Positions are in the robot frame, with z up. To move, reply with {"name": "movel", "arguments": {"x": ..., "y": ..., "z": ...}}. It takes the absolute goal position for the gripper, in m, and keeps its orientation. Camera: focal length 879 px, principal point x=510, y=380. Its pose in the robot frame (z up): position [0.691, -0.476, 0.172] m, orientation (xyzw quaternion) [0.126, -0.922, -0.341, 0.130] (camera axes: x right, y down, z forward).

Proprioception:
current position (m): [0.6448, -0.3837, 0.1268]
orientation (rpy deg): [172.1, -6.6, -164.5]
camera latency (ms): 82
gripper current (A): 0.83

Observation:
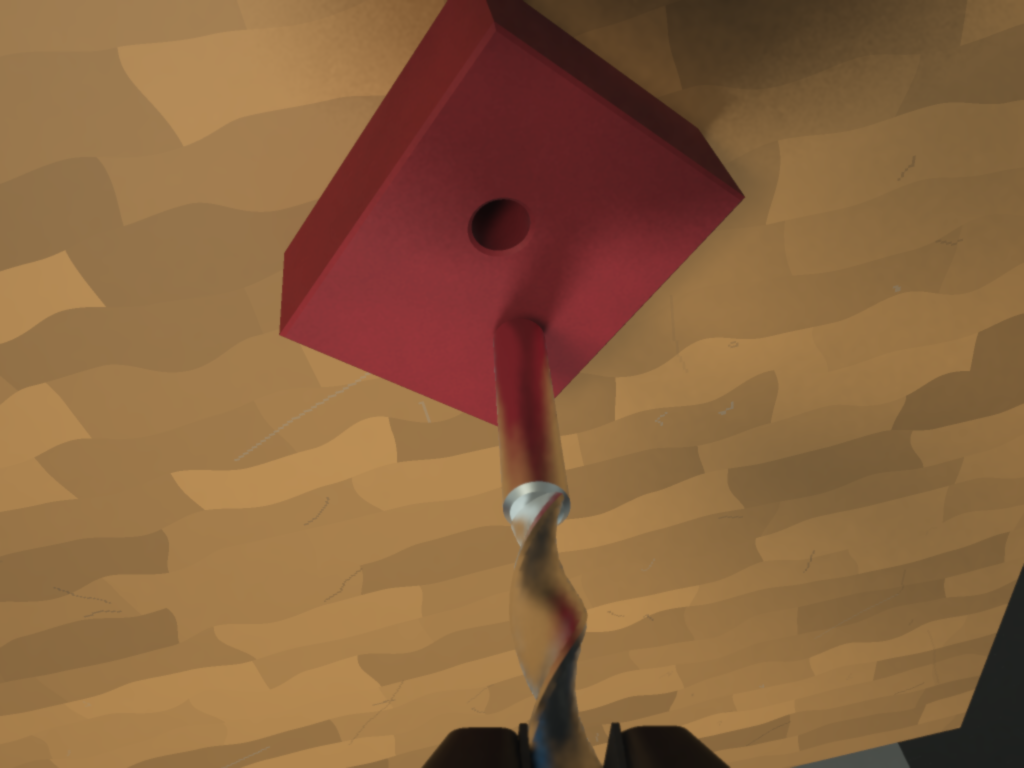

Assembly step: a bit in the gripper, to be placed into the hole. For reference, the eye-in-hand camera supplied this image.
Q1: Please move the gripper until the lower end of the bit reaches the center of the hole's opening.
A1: {"name": "movel", "arguments": {"x": 0.6562, "y": -0.4072, "z": 0.1250}}
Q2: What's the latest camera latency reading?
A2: 82 ms
